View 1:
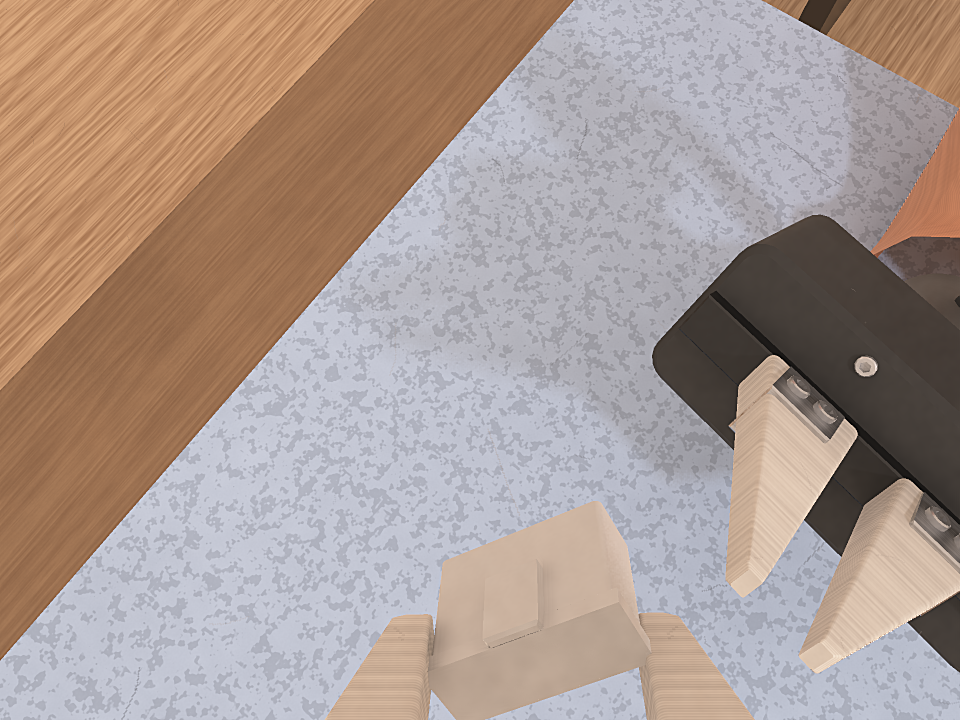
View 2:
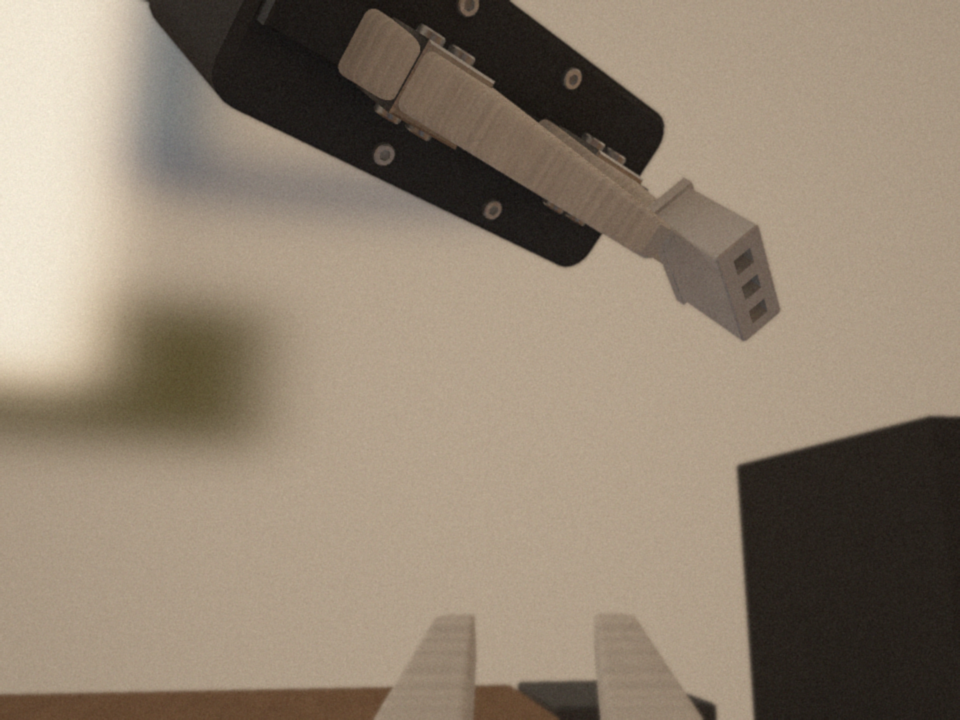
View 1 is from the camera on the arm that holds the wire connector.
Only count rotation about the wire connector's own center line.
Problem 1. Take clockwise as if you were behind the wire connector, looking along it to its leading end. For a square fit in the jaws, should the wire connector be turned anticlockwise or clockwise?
Clockwise

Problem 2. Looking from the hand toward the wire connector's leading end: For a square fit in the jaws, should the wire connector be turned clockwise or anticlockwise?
Clockwise
